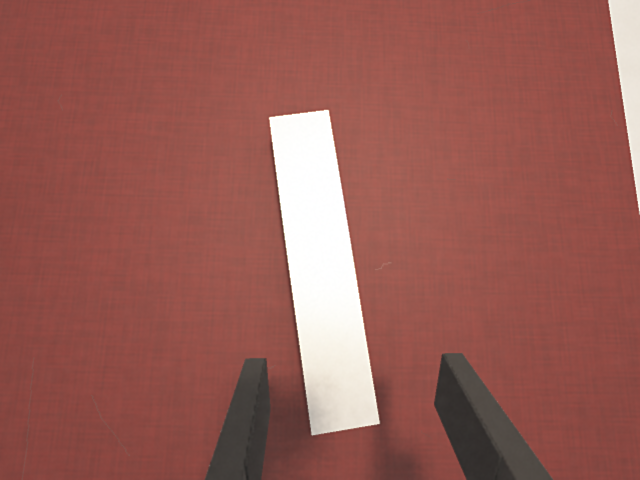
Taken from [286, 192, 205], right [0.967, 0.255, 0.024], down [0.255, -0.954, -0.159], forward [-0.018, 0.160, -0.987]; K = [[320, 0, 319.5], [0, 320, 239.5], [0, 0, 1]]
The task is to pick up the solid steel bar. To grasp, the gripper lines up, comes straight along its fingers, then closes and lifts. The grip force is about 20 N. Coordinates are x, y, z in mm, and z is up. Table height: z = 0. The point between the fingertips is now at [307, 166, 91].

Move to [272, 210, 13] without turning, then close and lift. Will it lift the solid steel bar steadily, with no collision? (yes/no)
no

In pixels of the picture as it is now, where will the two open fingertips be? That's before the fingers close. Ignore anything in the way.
[249, 256] and [344, 255]

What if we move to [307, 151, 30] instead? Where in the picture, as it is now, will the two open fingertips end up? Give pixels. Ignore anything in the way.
[276, 380] and [386, 377]

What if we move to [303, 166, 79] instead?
[263, 372] and [415, 368]

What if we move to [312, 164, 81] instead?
[282, 387] and [437, 383]
